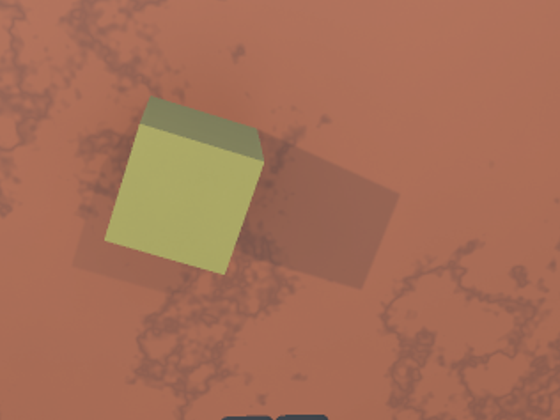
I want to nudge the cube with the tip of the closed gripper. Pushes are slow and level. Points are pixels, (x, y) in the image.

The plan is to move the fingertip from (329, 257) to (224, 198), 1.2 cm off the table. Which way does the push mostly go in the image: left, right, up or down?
left

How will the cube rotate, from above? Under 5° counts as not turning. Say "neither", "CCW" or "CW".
neither
